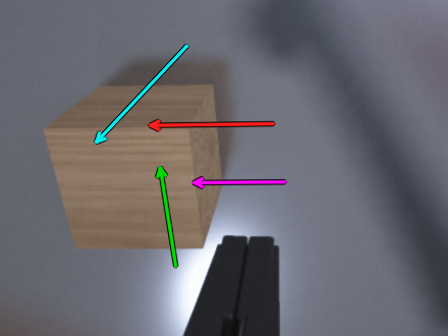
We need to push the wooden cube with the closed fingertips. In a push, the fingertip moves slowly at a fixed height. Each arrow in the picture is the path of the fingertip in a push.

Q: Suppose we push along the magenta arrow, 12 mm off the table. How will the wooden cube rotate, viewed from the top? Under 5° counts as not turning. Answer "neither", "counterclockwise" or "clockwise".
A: clockwise
